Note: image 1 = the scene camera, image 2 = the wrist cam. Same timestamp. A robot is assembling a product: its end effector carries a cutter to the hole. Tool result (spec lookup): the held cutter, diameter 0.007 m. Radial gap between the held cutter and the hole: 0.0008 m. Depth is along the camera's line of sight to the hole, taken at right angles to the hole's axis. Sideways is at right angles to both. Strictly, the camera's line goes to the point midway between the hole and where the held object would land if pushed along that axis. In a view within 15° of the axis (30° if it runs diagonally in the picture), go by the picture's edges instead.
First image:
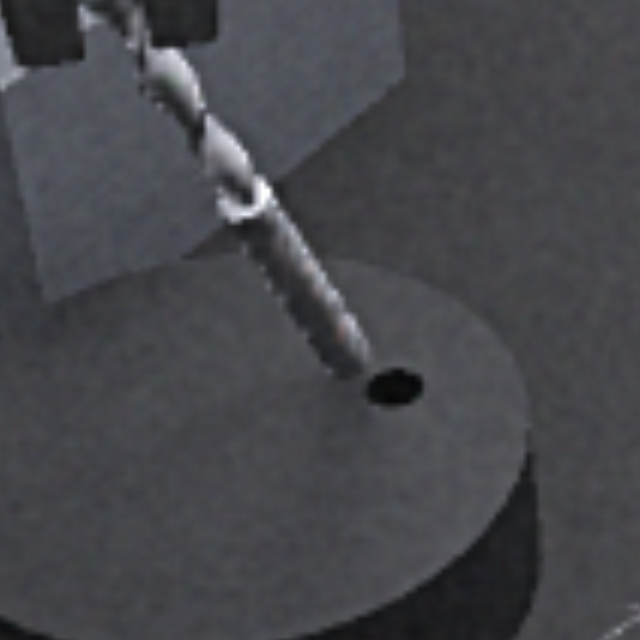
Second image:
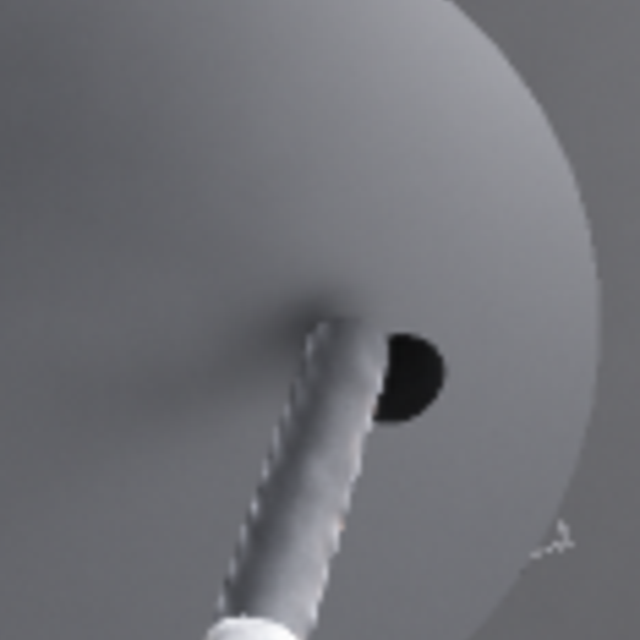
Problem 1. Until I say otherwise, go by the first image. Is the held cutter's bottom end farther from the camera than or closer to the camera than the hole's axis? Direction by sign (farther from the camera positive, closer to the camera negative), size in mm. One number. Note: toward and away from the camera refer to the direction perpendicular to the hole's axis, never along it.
4

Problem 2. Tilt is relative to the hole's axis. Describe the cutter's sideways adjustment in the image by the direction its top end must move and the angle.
Right, 16°

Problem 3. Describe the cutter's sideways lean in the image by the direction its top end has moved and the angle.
Left, 16°

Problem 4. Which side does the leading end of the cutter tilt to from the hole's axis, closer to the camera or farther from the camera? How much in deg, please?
farther, 14°

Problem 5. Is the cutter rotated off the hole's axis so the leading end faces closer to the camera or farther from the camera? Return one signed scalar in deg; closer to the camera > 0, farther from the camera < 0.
-14

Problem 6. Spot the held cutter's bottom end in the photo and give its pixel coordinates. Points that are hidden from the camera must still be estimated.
(351, 362)

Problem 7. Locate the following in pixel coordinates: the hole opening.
(394, 388)

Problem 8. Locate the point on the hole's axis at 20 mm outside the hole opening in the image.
(380, 274)

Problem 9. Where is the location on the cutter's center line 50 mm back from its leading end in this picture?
(210, 149)

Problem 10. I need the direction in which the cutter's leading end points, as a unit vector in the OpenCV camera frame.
[0.31, 0.52, 0.80]

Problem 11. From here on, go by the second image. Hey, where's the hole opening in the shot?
(396, 379)

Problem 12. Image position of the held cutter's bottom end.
(349, 347)

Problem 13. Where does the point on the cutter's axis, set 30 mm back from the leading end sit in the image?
(279, 568)

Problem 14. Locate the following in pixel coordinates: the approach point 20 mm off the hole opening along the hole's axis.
(445, 479)

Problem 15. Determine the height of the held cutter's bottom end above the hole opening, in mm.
3 mm

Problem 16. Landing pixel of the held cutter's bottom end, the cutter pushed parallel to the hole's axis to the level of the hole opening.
(344, 335)

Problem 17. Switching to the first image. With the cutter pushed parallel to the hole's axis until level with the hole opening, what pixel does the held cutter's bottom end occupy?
(353, 377)

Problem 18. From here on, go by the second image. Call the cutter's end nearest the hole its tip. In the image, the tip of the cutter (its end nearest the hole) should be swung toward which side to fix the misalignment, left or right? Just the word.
left

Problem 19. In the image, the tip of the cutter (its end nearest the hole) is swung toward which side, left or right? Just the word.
right
